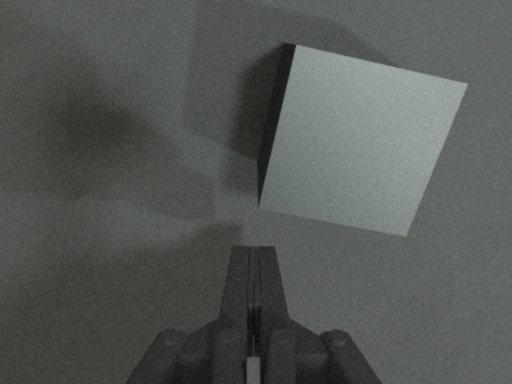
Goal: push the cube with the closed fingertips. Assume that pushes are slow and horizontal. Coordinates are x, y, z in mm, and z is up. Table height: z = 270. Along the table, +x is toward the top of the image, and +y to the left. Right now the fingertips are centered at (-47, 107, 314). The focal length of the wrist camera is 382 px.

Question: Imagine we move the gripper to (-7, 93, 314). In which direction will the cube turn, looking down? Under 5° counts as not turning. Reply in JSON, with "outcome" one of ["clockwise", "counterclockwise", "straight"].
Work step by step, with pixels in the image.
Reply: The push goes from (253, 269) to (293, 175).
In the image, it goes mostly up.
The center of mass is at (339, 131). Projected to the push's height, it's at (349, 142).
The push's line passes left of the center of mass.
Pushing up, left of the center of mass, turns it clockwise.
Answer: {"outcome": "clockwise"}
